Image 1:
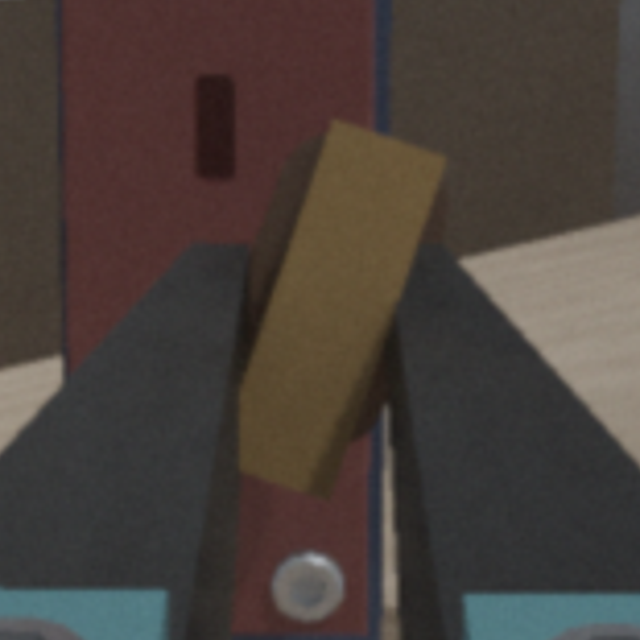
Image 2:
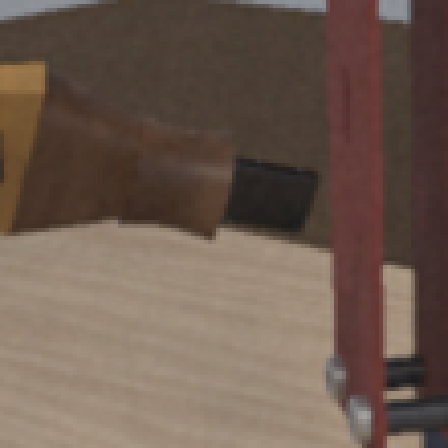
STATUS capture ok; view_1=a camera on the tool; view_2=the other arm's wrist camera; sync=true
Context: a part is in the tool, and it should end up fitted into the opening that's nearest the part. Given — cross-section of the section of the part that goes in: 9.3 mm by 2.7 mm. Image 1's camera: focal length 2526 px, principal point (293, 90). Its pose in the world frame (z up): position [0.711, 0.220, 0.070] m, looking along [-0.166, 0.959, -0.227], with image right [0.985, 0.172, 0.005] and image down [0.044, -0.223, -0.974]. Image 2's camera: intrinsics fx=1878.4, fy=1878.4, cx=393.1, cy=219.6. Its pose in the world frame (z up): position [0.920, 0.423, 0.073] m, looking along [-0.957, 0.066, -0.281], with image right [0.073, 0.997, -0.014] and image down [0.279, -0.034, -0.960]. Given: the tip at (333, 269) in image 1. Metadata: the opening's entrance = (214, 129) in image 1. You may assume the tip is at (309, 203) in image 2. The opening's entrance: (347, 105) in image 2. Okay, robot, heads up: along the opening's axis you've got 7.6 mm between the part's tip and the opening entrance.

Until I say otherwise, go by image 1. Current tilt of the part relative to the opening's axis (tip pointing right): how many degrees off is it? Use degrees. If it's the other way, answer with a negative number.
+1
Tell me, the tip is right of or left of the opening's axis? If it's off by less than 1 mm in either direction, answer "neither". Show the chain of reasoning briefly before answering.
Tip at (333, 269), opening at (214, 129)
Gap along the axis ≈ 7.6 mm
Pushed straight in, it lands at (333, 244)
Its miss has a component of 126.6 px right
Scale that way ≈ 11.15 px/mm
Offset = 126.6 / 11.15 = 11.4 mm
Answer: right
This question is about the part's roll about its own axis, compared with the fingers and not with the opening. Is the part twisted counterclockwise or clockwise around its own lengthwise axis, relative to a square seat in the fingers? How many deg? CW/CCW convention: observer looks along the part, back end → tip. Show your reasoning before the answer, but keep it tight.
Across its tip, its midline runs from (319, 265) to (347, 274)
Square in the fingers, that would run from (318, 269) to (348, 269)
So it's rolled about 18° clockwise
Answer: clockwise, 18°
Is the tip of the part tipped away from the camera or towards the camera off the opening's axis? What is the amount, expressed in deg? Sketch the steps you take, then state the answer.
If it were straight, the part would be seen about 17° from end-on
It's seen about 2° from end-on
Its back end leans 17 - 2 = 15° towards the camera, so its tip points away from the camera
Answer: away, 15°
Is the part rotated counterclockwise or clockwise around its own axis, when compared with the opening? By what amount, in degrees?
clockwise, 18°
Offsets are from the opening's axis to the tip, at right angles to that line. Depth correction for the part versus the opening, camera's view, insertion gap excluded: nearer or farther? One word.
nearer
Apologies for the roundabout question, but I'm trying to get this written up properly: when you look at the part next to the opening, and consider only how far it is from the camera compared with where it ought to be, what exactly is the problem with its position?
It's too far from the camera
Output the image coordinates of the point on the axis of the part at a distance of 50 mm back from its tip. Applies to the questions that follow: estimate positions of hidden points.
(332, 298)
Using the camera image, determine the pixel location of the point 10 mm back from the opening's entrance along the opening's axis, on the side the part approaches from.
(209, 157)
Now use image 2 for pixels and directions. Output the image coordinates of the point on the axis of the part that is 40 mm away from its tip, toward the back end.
(8, 148)
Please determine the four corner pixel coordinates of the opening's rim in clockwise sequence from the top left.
(343, 65), (349, 71), (350, 144), (345, 138)
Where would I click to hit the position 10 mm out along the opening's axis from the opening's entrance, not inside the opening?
(275, 109)
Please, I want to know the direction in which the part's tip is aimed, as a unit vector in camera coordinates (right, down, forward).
[0.94, 0.18, 0.28]
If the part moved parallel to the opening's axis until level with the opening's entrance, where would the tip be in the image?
(365, 199)
